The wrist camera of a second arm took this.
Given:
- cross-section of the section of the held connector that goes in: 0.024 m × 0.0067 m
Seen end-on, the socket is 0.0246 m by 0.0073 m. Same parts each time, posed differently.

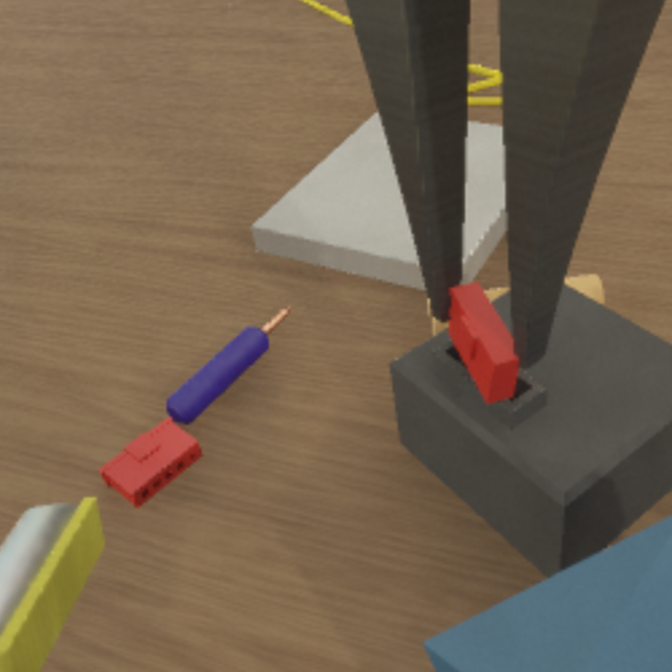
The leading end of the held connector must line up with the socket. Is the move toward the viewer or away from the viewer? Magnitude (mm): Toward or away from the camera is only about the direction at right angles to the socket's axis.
Away, 1.8 mm

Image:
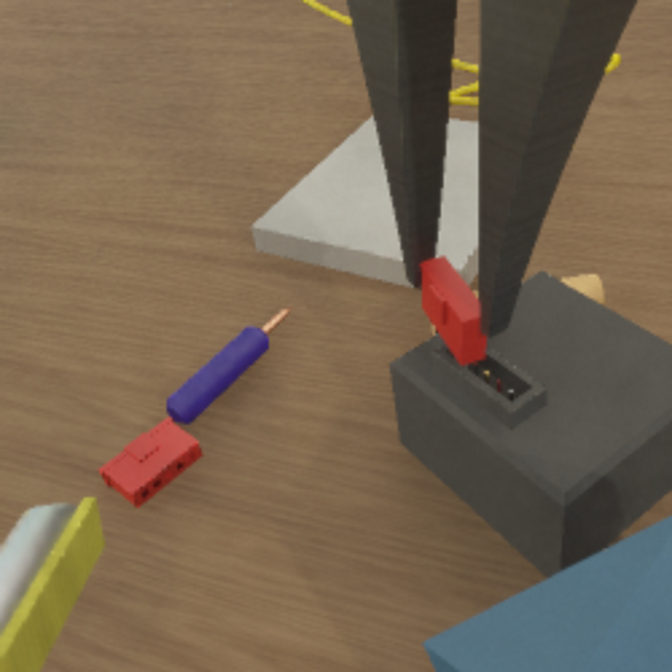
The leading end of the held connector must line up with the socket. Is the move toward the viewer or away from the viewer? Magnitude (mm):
Toward, 11.4 mm
